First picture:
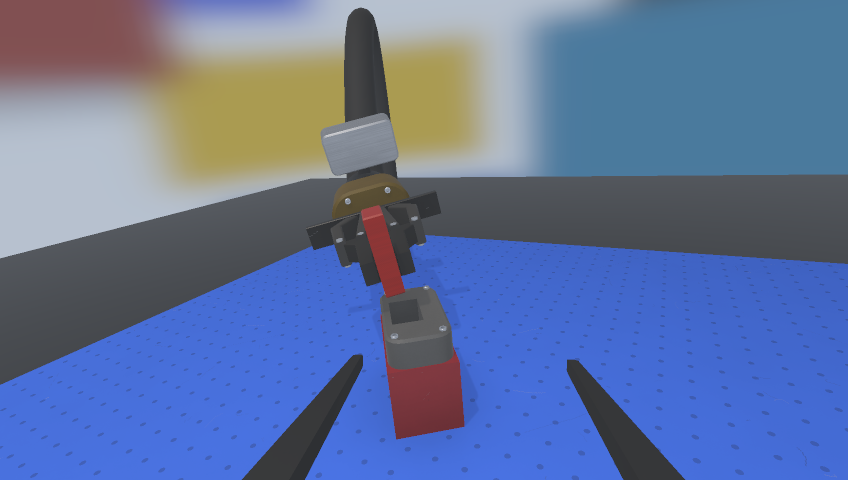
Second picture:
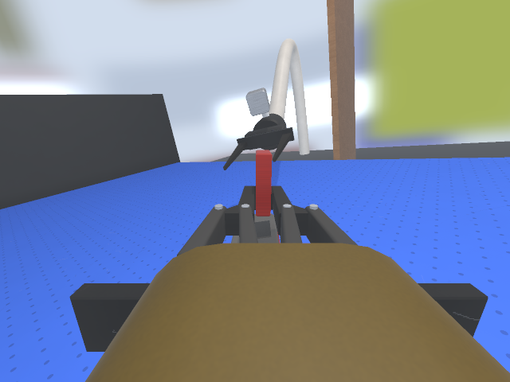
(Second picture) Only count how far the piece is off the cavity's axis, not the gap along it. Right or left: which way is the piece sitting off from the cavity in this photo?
right
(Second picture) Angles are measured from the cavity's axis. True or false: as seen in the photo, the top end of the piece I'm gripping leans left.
False
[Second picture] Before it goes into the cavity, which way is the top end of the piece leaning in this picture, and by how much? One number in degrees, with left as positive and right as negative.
-9°
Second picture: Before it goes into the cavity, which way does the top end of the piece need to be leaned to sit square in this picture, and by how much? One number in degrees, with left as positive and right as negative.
9°
